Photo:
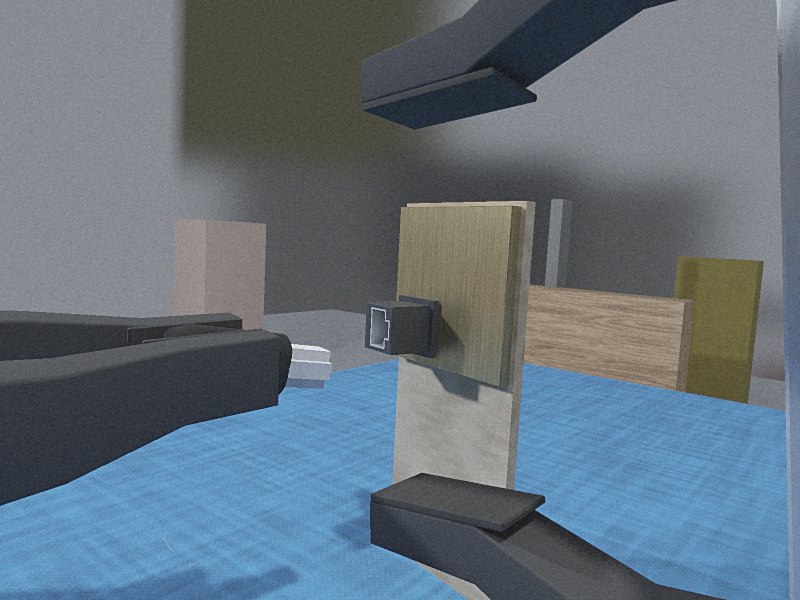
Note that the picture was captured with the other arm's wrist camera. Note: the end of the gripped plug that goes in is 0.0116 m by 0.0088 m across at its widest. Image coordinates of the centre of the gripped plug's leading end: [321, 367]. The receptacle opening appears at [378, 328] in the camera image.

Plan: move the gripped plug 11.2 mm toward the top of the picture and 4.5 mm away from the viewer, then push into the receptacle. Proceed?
No. Tilt the gripped plug's rear end 8.2° toward the bottom of the picture and 5.1° away from the viewer, pivoting on its tip. Twist it 3.3° anticlockwise, as seen from its rear end. Then make that move, and slide it straight in.
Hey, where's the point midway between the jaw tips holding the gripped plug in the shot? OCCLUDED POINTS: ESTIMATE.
[252, 355]
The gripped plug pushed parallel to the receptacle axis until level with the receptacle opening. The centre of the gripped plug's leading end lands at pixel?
[388, 360]
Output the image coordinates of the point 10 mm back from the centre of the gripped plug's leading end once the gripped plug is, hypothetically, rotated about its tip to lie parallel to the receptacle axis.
[292, 370]
